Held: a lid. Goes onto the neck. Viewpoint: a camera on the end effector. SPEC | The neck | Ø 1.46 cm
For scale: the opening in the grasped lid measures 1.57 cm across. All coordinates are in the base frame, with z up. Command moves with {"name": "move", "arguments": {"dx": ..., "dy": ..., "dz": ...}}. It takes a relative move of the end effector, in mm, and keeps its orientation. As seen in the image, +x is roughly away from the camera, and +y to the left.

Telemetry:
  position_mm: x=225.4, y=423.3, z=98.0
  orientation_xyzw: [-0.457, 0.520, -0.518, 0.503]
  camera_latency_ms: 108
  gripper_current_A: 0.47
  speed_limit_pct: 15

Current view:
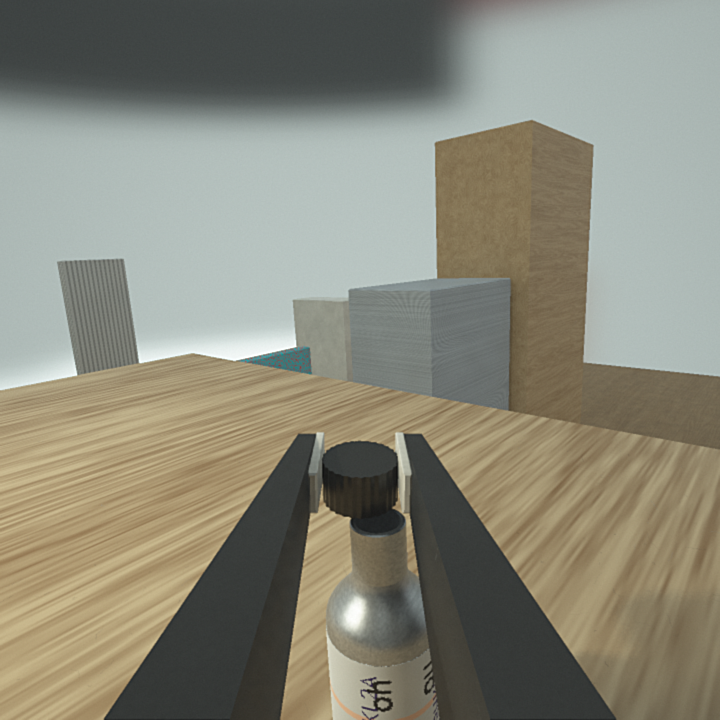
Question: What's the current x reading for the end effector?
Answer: 225.4
